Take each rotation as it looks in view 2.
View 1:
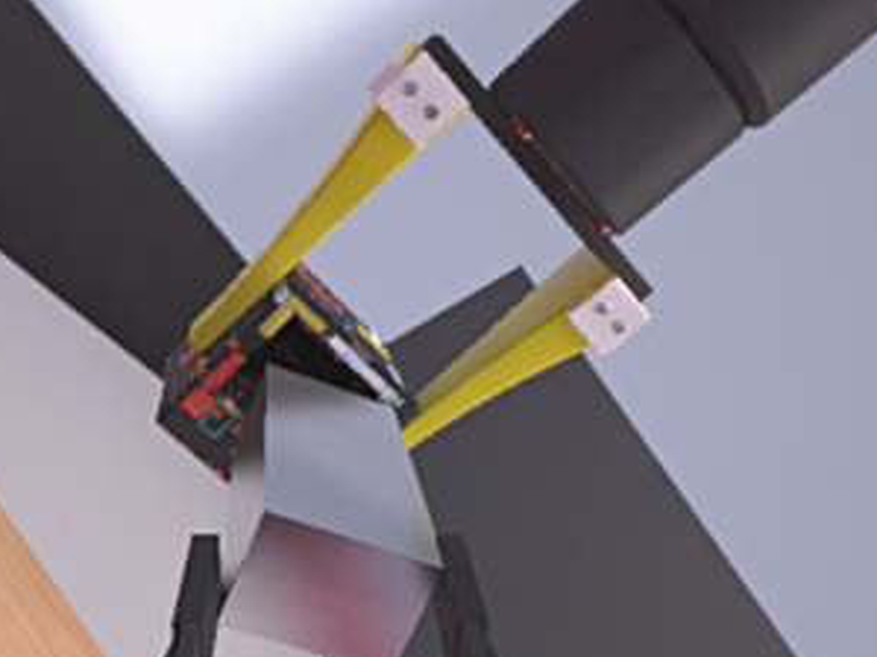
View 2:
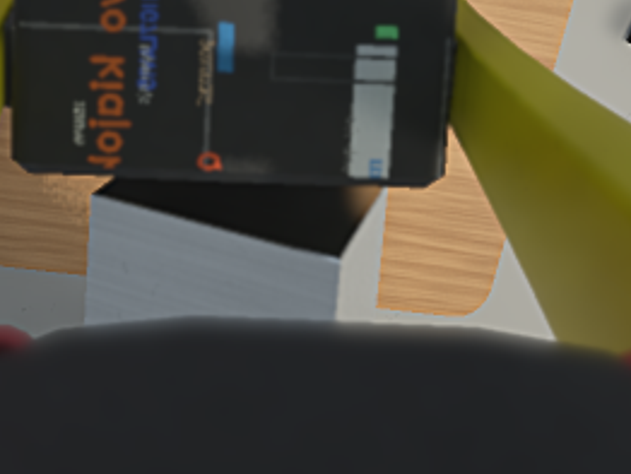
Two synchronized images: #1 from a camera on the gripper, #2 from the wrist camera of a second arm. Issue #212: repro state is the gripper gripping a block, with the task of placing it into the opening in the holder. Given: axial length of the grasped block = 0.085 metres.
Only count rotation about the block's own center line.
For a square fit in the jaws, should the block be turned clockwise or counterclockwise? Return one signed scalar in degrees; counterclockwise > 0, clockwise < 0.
-21
